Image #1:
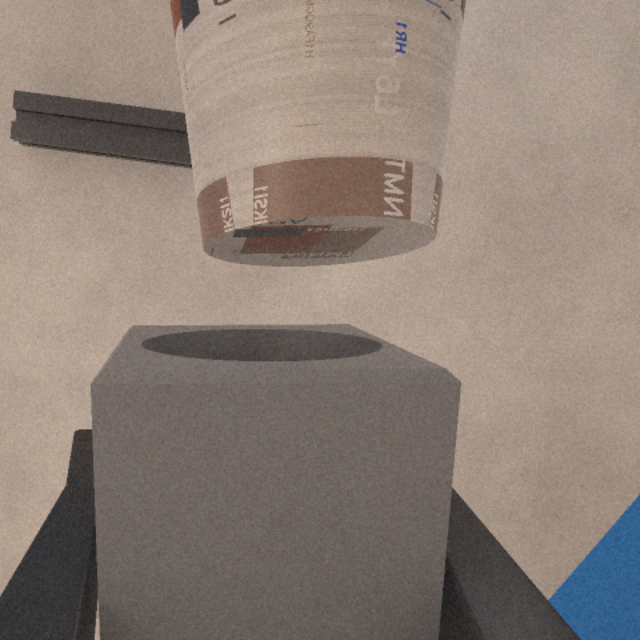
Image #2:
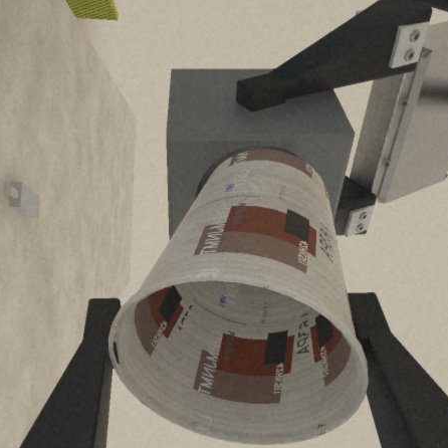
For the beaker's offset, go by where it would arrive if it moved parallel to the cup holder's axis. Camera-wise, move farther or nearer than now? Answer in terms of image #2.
Farther

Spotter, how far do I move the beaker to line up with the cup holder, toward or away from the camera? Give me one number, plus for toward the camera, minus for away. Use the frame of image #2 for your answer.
-11.2 mm

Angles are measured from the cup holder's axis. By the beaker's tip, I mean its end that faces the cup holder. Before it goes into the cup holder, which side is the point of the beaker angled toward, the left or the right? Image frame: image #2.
It's angled toward the right.

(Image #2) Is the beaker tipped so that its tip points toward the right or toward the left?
Its tip points toward the right.

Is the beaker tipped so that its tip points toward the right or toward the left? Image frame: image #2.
Its tip points toward the right.

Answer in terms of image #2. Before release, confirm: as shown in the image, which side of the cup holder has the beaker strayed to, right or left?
Right

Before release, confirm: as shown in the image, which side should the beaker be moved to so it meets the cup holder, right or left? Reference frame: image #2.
Left

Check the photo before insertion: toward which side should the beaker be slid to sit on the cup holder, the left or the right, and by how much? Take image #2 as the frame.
The left, 3.1 mm
